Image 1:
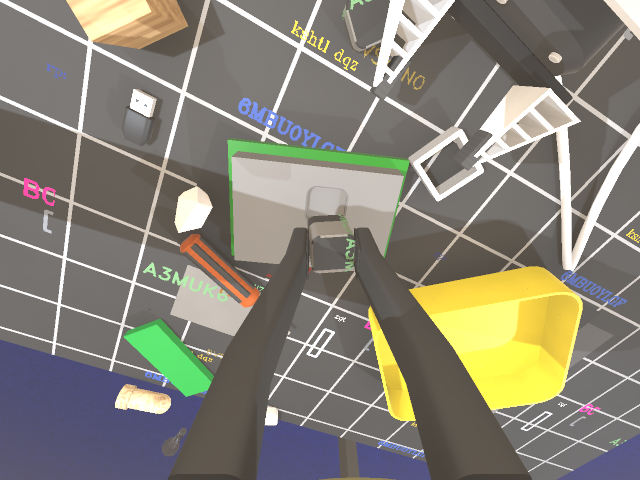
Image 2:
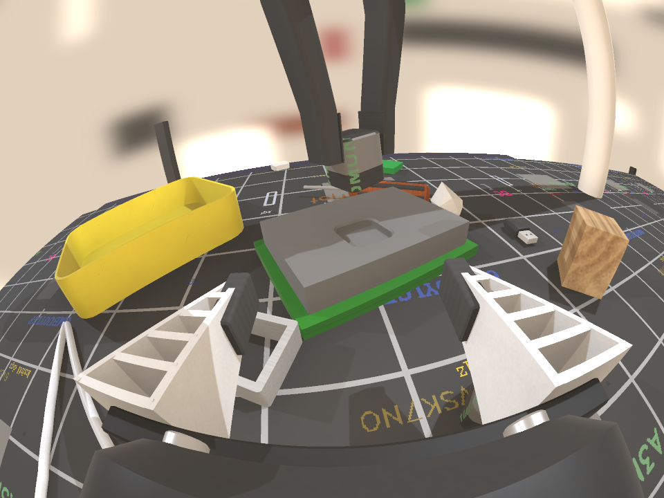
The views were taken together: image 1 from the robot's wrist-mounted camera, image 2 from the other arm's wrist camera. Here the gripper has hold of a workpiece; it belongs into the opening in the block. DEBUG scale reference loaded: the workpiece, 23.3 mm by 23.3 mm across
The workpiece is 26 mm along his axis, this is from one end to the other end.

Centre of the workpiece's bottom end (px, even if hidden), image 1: [326, 232]
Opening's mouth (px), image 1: [326, 207]
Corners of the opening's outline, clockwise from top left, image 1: [308, 186], [348, 190], [342, 226], [305, 222]
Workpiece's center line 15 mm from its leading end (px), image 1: [330, 244]
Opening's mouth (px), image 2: [363, 230]
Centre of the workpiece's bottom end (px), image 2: [356, 181]
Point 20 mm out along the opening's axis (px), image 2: [363, 196]
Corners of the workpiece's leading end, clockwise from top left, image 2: [327, 184], [358, 171], [385, 179], [353, 194]
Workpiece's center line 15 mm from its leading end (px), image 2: [352, 154]
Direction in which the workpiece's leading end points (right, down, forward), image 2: [0.18, 0.80, 0.57]
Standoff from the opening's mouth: 26.6 mm
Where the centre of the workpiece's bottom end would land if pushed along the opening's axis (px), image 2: [357, 227]
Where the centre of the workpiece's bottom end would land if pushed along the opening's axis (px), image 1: [325, 214]

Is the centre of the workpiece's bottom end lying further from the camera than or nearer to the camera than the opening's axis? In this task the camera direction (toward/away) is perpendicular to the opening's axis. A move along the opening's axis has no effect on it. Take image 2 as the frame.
Further

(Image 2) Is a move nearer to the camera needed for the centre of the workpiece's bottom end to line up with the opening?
Yes

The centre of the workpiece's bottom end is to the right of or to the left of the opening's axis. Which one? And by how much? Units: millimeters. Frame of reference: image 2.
3.2 mm left

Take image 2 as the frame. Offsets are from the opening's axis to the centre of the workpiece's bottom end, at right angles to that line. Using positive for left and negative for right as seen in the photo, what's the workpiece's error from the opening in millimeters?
+3.2 mm

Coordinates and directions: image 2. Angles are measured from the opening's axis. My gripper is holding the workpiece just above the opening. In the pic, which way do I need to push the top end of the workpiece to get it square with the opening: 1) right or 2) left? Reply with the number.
1

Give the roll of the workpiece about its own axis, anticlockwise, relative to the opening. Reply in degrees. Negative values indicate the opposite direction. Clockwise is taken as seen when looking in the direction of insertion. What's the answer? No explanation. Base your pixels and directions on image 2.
6.5

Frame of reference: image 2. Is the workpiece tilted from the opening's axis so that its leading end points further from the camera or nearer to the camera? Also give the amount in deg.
3.9° further
